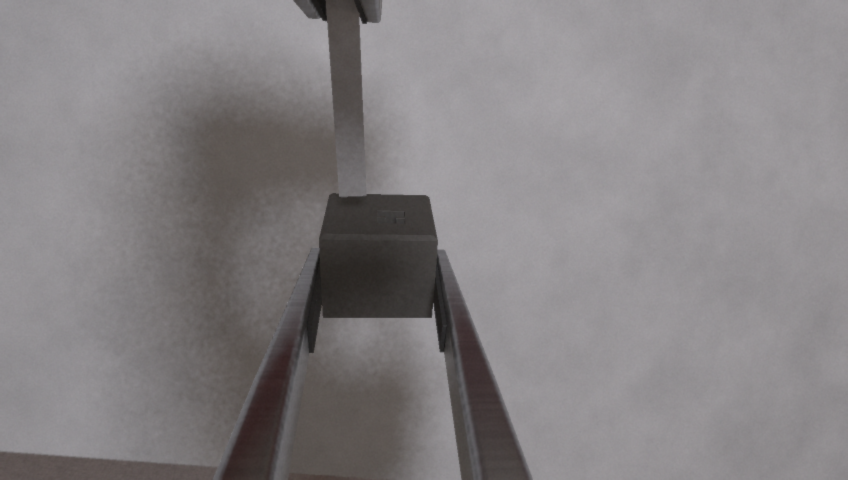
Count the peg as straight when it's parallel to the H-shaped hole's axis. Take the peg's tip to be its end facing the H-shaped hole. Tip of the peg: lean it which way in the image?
Left
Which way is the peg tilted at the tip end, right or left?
Right
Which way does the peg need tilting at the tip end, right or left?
Left
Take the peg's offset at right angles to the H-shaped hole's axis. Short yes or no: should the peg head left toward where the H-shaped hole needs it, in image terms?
No
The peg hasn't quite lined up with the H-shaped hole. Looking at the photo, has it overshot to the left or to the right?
It has overshot to the left.
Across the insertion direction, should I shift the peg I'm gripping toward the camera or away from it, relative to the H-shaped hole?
I should shift it away from the camera.
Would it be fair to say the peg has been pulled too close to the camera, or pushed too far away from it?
pulled
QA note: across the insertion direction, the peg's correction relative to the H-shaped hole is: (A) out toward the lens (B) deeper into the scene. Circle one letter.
B
